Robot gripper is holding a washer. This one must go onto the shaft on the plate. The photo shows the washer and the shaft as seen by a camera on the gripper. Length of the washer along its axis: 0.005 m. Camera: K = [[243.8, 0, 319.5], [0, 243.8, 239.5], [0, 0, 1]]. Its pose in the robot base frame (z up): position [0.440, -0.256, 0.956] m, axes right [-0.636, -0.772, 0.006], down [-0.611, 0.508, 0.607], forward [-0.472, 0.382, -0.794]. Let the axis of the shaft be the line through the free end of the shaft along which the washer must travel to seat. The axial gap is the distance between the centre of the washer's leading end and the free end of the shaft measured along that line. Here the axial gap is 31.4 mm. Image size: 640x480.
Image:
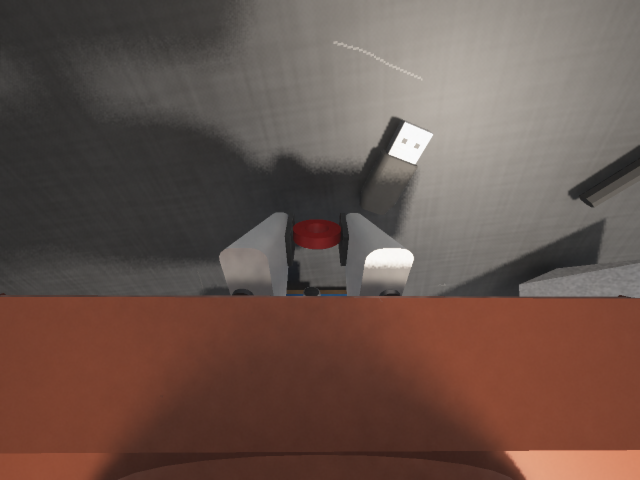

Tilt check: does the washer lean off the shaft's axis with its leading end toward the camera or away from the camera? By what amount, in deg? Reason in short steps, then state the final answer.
Leading end at x=316, y=238
10 mm back along its center line: x=317, y=214
If it were straight, that would be at x=317, y=216
The difference has a component of 2.9 px away from the camera
At about 1.43 px/mm, that's 2.9 / 1.43 = 2.0 mm
Its rear end leans asin(2.0 / 10) = 12° that way, so its leading end points toward the camera
=> toward, 12°
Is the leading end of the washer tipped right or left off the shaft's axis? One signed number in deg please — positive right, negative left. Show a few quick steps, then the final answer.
Leading end at x=316, y=238
10 mm back along its center line: x=317, y=214
If it were straight, that would be at x=317, y=216
The difference has a component of 0.3 px right
At about 2.72 px/mm, that's 0.3 / 2.72 = 0.1 mm
Its rear end leans asin(0.1 / 10) = 1° that way, so its leading end points left
=> -1
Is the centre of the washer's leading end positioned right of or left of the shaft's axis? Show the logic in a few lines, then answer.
Leading end at x=316, y=238, shaft at x=311, y=292
Gap along the axis ≈ 31.4 mm
Pushed straight on, it lands at x=316, y=292
Its miss has a component of 5.0 px right
Scale that way ≈ 2.14 px/mm
Offset = 5.0 / 2.14 = 2.3 mm
=> right
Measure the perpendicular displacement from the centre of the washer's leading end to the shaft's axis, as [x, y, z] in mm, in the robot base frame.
[1.5, 1.8, 0.1]
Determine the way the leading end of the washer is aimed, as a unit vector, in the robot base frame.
[-0.74, 0.64, 0.20]
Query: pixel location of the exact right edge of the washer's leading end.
x=340, y=238
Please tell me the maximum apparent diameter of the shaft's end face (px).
15 px
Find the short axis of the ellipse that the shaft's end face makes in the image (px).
11 px
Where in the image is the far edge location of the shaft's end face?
x=311, y=286
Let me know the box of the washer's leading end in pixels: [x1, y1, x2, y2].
[293, 229, 340, 249]
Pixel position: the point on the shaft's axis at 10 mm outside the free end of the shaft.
x=311, y=277
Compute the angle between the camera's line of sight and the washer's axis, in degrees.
64°
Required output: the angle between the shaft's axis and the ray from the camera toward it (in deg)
40°
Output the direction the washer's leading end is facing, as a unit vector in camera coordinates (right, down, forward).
[-0.02, 0.90, 0.44]
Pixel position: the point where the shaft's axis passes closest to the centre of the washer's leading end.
x=310, y=238
